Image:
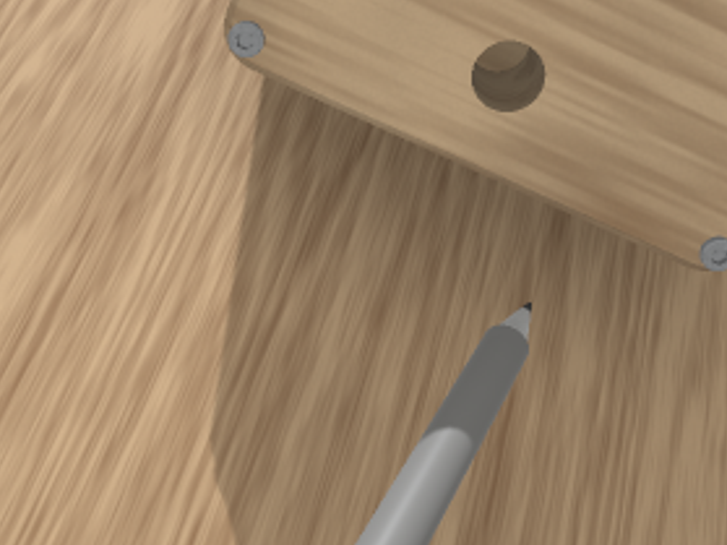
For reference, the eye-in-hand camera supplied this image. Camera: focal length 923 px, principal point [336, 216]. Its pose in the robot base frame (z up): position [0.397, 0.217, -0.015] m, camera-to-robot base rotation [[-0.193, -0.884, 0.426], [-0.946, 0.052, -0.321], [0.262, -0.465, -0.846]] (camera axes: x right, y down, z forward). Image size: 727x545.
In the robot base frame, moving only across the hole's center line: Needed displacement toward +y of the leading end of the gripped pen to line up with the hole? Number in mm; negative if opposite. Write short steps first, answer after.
Move to the right ≈ 4.7 mm, along [-0.09, -0.86, 0.51]
Move further from the camera ≈ -43.9 mm, along [-0.71, -0.31, -0.64]
y: 4.7 × -0.86 + -43.9 × -0.31 = 9.6 mm
Answer: 9.6

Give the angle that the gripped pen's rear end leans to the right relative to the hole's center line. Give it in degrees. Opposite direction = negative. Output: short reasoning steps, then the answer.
Leading end at [529, 304]
50 mm back along its center line: [434, 470]
If it were straight, that would be at [559, 467]
The difference has a component of 124.4 px to the left
At about 6.88 px/mm, that's 124.4 / 6.88 = 18.1 mm
Its rear end leans asin(18.1 / 50) = 21° that way, so its leading end points to the right
Answer: -21

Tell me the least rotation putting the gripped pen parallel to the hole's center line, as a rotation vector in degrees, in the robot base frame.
[15, 6, 14]

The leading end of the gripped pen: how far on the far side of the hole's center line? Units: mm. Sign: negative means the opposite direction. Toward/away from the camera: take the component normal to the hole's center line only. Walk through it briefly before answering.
Leading end at [529, 304], hole at [508, 76]
Gap along the axis ≈ 2.6 mm
Pushed straight in, it lands at [528, 297]
Its miss has a component of 220.1 px further from the camera
Scale that way ≈ 5.01 px/mm
Offset = 220.1 / 5.01 = 43.9 mm
Answer: 43.9

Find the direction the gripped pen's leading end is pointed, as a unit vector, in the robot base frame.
[0.62, -0.70, -0.35]

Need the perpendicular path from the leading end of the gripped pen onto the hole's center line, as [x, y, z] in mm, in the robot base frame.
[30.5, 9.4, 30.5]

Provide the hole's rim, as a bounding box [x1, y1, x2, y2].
[471, 40, 545, 112]

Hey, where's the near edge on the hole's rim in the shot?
[500, 41]
